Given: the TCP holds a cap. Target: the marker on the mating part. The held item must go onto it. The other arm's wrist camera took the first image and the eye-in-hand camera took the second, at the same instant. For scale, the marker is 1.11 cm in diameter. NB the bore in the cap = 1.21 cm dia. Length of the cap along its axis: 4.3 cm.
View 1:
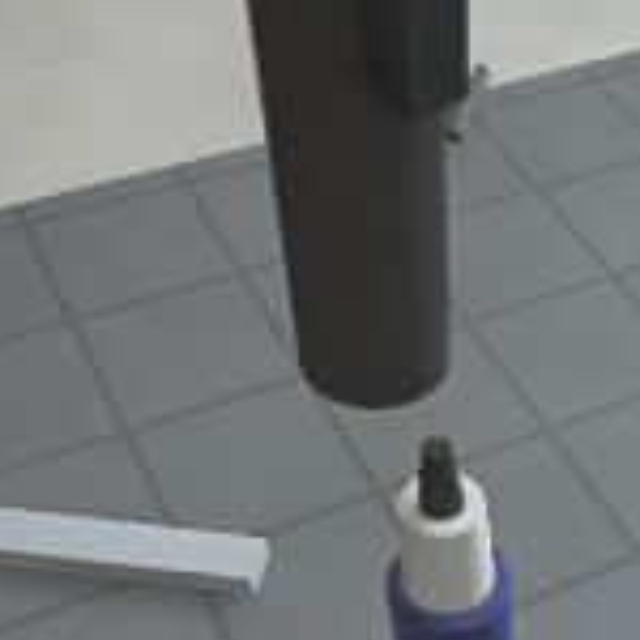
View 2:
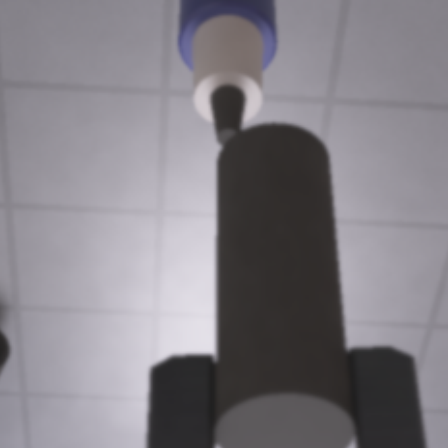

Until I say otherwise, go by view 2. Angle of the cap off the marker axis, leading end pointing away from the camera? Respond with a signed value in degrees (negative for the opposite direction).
-3
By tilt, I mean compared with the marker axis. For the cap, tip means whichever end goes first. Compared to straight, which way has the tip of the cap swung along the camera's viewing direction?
Toward the camera
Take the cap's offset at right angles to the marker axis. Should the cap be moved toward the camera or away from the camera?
away from the camera
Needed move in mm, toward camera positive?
-3 mm
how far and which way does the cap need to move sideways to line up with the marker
6 mm left
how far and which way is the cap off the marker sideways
6 mm right
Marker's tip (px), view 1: (436,447)
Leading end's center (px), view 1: (375,360)
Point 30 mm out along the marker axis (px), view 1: (413,205)
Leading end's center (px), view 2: (273,163)
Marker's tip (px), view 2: (228,138)
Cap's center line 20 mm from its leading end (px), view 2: (277,275)
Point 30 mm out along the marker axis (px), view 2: (229,293)
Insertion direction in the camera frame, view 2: [0.00, -0.70, 0.71]
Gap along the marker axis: 9 mm
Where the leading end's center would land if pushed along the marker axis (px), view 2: (271,121)
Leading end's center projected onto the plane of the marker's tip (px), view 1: (384,423)
